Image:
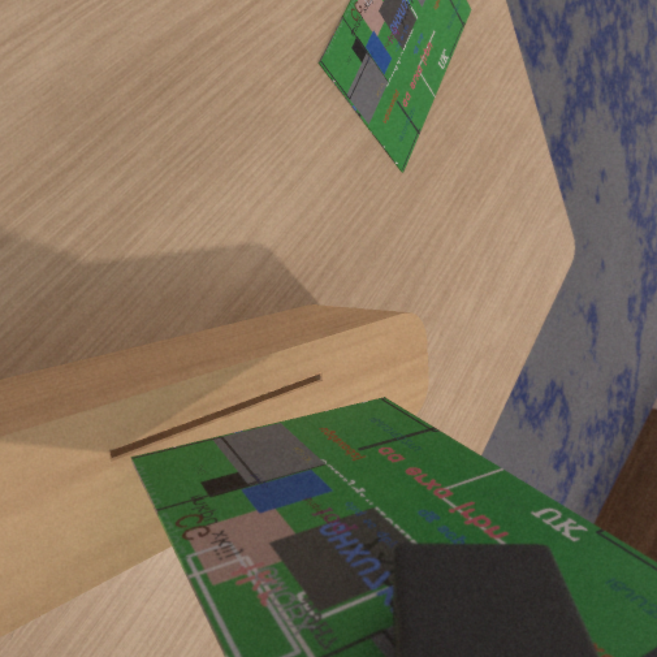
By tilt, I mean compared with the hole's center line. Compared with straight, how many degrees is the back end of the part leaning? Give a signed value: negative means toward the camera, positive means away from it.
-14°
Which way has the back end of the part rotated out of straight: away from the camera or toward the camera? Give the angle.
Toward the camera, 14°
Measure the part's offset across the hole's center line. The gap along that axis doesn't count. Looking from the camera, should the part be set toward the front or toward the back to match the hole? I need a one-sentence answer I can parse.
It should be set toward the front.
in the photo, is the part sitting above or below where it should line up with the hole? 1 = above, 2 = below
2
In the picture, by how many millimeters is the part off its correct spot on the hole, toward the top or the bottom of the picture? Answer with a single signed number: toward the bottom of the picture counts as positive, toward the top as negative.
+1 mm
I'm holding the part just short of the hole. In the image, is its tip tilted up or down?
Up
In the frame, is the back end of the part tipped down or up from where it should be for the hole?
down
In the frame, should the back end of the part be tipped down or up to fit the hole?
up
